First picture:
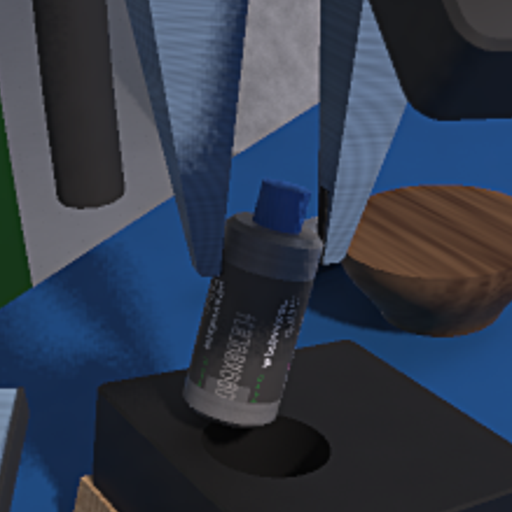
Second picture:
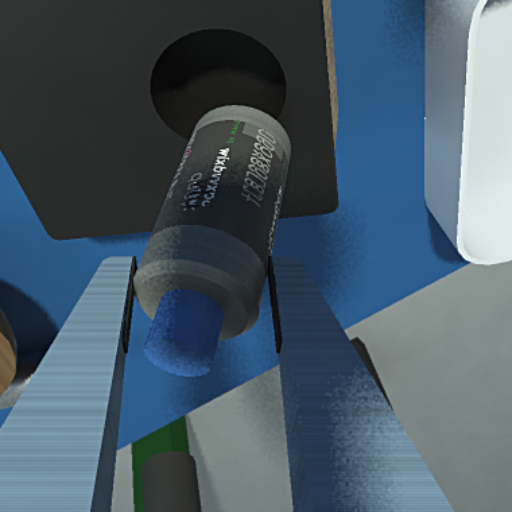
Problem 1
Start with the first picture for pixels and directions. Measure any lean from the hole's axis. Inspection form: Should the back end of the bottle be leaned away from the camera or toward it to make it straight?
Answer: The back end should be leaned 6° toward the camera.

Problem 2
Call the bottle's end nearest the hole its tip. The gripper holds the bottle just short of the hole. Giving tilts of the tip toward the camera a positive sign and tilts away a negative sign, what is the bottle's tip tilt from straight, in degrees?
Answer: +6°

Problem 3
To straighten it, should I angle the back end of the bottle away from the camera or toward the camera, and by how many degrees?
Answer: Toward the camera, 6 degrees

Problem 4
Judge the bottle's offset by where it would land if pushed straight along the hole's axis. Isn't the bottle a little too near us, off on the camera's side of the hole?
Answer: No

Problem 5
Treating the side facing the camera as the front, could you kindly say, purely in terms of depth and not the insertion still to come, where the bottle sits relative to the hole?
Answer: Behind it

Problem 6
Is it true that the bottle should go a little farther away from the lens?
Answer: No

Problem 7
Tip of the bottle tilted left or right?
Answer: Left

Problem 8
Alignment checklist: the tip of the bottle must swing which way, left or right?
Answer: right

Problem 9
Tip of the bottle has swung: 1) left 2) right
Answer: 1

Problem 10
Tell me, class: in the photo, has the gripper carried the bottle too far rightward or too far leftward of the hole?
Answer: It has carried it too far leftward.
